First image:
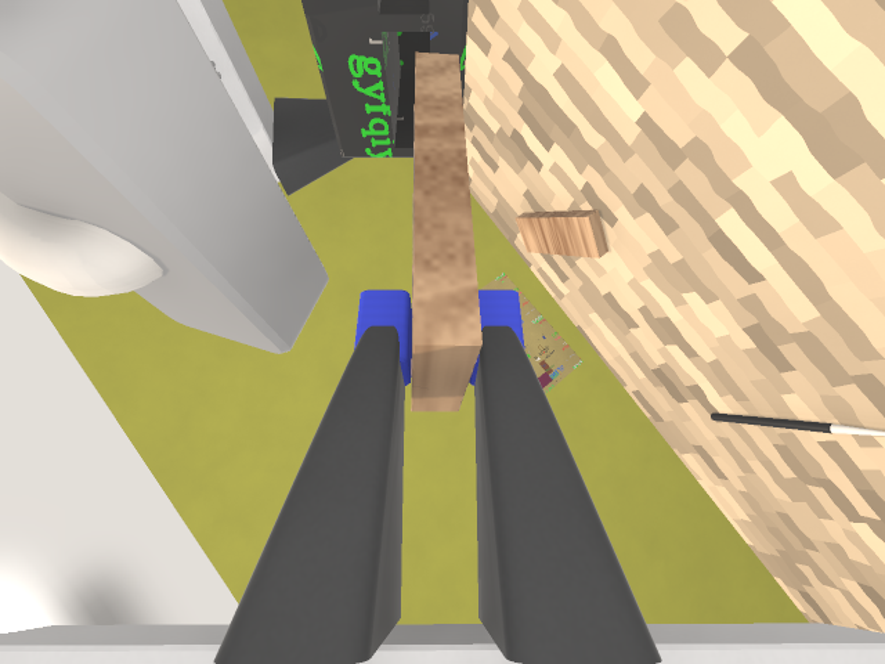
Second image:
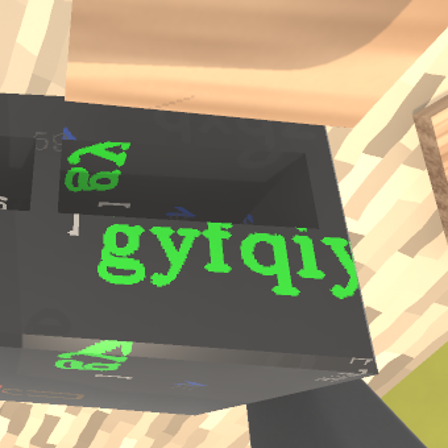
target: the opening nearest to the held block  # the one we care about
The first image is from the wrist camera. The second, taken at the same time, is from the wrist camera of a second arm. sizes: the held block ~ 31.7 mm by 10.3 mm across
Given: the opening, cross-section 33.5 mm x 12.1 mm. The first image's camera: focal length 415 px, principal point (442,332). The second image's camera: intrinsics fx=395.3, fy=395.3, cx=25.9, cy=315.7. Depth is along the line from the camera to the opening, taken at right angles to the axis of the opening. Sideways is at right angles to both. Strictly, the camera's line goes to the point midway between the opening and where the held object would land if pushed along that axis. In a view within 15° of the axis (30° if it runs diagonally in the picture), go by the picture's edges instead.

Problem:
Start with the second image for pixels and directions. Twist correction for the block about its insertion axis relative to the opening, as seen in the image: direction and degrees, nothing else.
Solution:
counterclockwise 4°
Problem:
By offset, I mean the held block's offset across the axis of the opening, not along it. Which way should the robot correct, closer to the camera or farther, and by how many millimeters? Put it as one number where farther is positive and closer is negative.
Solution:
-5.8 mm
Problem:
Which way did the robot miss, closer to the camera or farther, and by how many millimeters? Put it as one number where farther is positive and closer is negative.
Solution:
+5.8 mm
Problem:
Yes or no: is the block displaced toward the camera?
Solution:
No
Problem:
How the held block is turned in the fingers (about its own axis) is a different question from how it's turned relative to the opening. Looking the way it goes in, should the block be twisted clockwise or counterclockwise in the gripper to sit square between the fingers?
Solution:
It should be twisted counterclockwise in the gripper.
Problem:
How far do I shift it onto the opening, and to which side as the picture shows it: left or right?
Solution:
3.5 mm to the right
